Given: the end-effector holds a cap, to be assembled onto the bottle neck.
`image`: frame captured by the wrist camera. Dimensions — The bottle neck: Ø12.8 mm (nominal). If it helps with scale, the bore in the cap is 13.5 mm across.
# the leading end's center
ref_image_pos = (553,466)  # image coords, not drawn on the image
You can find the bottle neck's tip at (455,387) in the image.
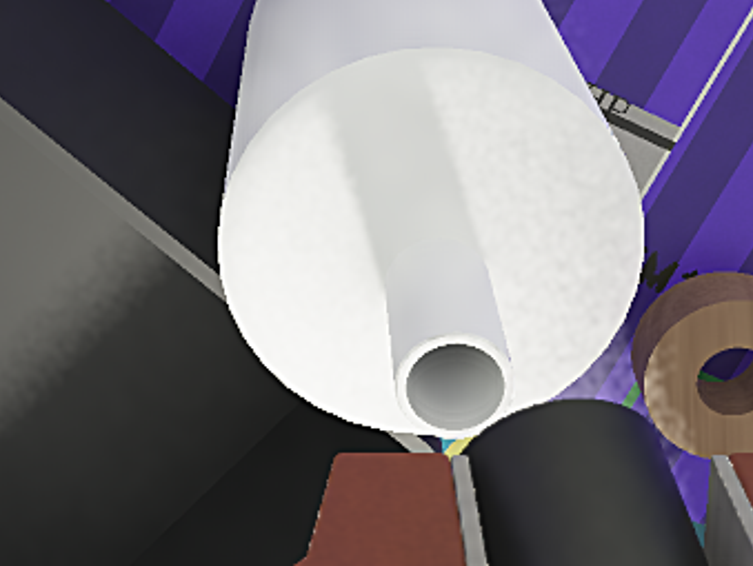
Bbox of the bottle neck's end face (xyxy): [395, 333, 515, 439]
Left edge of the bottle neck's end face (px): (396,399)
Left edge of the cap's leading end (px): (449,491)
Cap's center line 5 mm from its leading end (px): (572,527)
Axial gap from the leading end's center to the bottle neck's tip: 32.6 mm
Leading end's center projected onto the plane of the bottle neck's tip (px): (495,249)

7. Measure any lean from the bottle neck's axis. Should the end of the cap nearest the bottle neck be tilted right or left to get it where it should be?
right

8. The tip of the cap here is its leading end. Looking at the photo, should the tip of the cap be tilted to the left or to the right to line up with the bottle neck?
To the right.

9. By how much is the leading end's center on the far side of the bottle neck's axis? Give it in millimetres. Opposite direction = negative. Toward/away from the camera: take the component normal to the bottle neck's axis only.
-14.8

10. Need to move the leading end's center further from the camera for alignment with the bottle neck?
Yes

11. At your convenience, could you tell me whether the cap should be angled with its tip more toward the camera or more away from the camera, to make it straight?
Away

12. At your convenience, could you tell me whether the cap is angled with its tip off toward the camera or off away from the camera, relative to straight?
Toward
